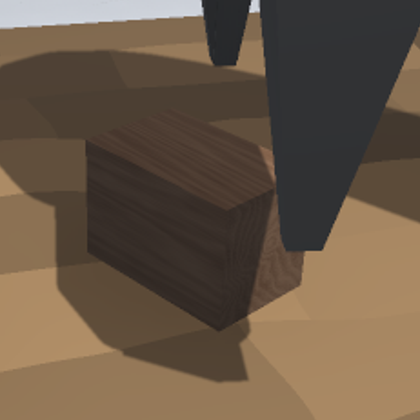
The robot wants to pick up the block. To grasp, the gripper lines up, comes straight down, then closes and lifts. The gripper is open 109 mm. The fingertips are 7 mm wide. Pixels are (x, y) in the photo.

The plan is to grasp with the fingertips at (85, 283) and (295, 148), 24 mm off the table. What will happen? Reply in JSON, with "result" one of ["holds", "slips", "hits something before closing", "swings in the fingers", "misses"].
{"result": "holds"}
